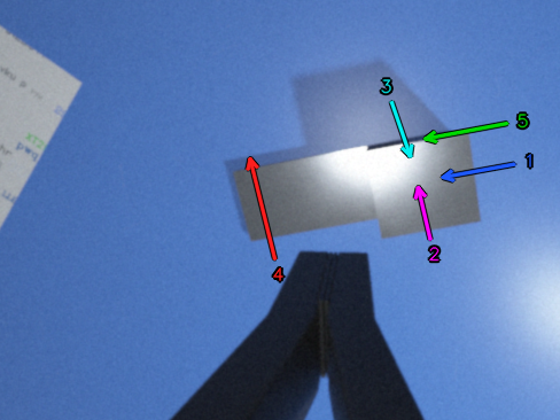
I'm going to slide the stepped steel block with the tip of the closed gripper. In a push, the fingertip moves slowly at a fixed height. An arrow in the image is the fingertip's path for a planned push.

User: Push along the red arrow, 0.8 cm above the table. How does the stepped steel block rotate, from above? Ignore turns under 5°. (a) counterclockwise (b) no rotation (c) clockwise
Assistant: c

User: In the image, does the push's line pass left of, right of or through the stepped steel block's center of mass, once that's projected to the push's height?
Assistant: Left of it

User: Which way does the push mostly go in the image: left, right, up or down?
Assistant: up
